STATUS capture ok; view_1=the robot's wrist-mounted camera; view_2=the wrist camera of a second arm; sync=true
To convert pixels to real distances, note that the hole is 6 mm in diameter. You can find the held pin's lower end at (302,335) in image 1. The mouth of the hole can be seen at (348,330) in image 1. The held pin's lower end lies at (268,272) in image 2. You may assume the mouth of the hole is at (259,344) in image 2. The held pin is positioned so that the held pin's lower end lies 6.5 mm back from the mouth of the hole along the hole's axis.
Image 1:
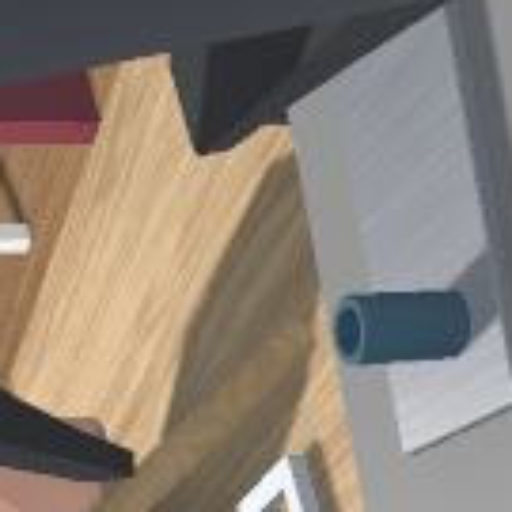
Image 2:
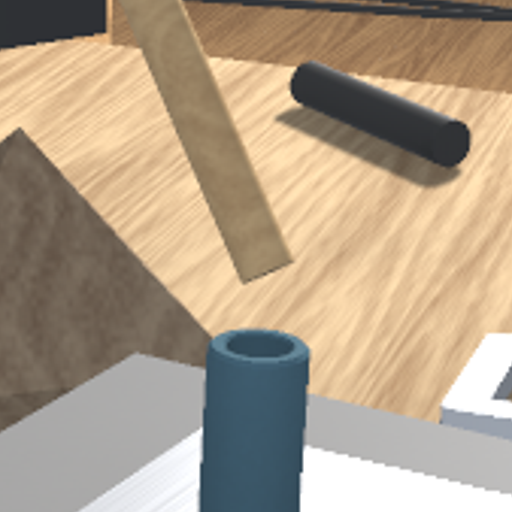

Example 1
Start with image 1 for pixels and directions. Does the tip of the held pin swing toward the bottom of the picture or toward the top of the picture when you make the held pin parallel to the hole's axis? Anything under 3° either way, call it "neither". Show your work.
Tip at (302,335)
30 mm back along its center line: (145,485)
If it were straight, that would be at (86,348)
The difference has a component of 140.4 px toward the bottom of the picture
At about 8.37 px/mm, that's 140.4 / 8.37 = 16.8 mm
Its rear end leans asin(16.8 / 30) = 34° that way, so its tip points toward the top of the picture
Answer: down
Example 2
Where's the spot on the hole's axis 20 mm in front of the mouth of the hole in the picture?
(212,339)
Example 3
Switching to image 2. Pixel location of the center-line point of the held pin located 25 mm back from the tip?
(156,15)
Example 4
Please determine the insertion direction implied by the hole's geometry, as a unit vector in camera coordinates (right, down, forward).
[-0.08, 0.96, 0.26]
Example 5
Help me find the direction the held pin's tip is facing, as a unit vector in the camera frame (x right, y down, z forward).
[0.40, 0.91, -0.08]
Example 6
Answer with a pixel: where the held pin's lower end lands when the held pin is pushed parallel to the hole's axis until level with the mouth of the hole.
(264,342)
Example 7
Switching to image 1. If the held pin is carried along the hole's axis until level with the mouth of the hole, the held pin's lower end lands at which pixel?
(345,332)
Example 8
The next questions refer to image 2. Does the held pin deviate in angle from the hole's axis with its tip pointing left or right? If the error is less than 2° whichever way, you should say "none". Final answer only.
right
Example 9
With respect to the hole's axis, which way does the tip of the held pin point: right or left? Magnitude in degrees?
right, 27°
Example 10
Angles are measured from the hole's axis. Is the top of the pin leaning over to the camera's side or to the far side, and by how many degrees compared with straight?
To the far side, 22 degrees.
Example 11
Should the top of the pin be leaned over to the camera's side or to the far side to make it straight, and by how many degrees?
To the camera's side, 22 degrees.
